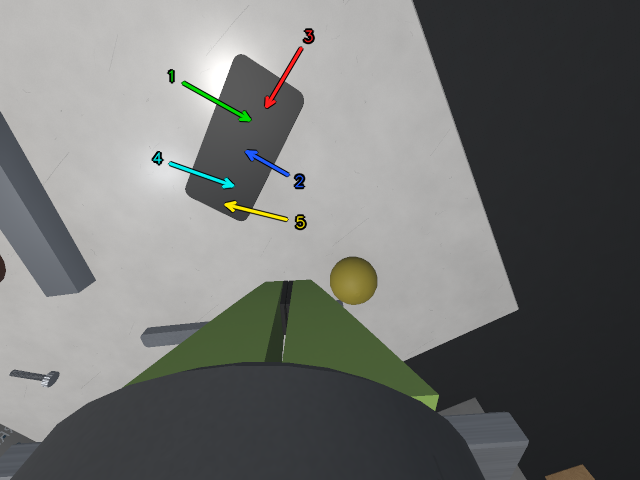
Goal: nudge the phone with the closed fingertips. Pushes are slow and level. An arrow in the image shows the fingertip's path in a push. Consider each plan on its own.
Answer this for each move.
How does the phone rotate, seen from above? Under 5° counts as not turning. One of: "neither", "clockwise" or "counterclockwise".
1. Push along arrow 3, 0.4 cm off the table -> neither
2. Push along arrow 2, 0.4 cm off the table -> neither
